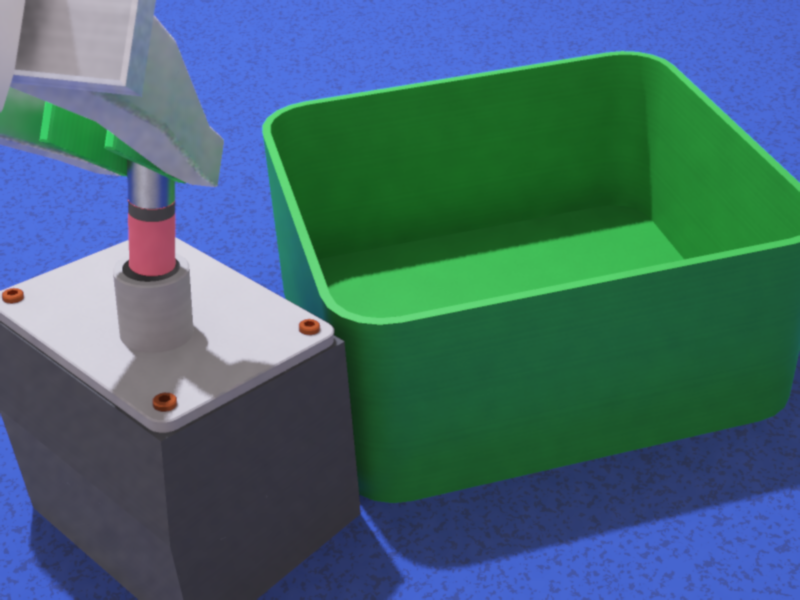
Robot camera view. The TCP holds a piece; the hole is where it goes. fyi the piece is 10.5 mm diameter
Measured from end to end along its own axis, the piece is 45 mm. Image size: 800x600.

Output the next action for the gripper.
Swing the piece's rear end 4° left, pivoting on its tip. Then push it straight in.

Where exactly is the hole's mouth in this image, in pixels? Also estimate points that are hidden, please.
(151, 267)

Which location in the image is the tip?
(152, 265)

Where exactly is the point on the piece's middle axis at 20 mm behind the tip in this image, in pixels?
(151, 188)

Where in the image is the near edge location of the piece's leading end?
(153, 276)

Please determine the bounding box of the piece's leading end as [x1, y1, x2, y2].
[129, 254, 174, 276]

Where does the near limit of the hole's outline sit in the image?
(152, 281)

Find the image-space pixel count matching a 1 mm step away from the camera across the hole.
2.1

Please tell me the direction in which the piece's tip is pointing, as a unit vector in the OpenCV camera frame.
[-0.11, 0.85, 0.52]

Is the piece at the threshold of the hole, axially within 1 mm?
yes

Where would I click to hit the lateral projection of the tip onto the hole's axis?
(151, 265)

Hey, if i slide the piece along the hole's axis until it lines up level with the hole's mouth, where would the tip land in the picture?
(152, 267)
